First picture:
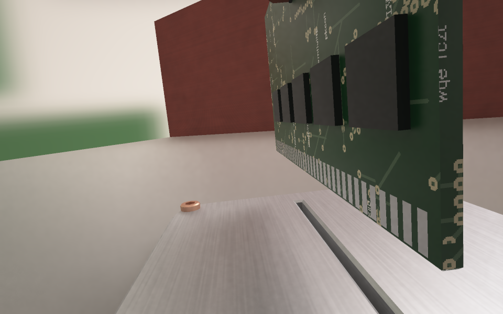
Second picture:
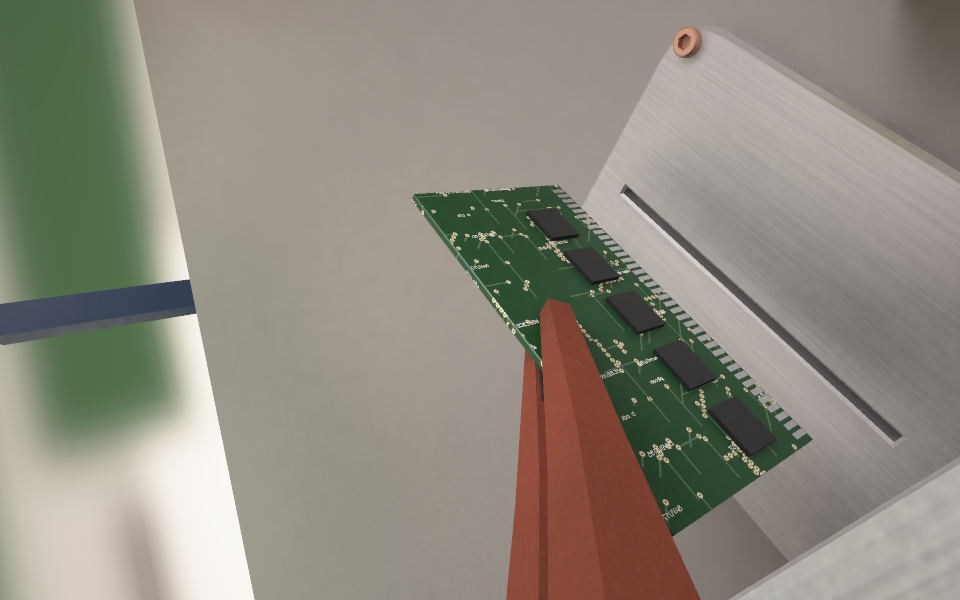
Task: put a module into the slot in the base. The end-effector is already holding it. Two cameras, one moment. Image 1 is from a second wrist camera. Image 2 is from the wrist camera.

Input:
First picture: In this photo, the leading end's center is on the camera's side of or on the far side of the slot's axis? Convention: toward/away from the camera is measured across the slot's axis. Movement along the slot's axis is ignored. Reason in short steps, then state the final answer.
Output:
The first picture: leading end at (309, 171), slot at (346, 259)
The second picture: leading end at (663, 293), slot at (738, 295)
Let g be the gap along the axis, d the offset away from the first picture's camera, and s the offset to the right in the first picture
s ≈ -5.9 mm
In the first picture it looks 16.5 mm out along the axis: 0.89 g + 0.46 d + 0.03 s = 16.5
In the second picture it looks -5.0 mm across the axis (down is positive): -0.97 d - 0.23 s = -5.0
Solving: g = 15.4 mm, d = 6.6 mm
=> Far side
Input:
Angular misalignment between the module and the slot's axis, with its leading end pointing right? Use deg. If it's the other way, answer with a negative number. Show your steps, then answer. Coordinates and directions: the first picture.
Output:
Leading end at (309, 171)
30 mm back along its center line: (297, 15)
If it were straight, that would be at (297, 15)
The difference has a component of 0.0 px right
At about 5.44 px/mm, that's 0.0 / 5.44 = 0.0 mm
Its tail end leans asin(0.0 / 30) = 0° that way
=> 0
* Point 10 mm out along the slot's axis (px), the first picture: (343, 207)
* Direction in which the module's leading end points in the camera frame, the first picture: [0.10, 0.99, 0.14]
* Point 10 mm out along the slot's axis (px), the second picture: (713, 302)
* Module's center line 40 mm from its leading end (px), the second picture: (526, 329)
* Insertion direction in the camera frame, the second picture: [0.79, -0.16, 0.59]
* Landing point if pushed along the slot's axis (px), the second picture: (703, 283)
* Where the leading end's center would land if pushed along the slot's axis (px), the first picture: (314, 244)
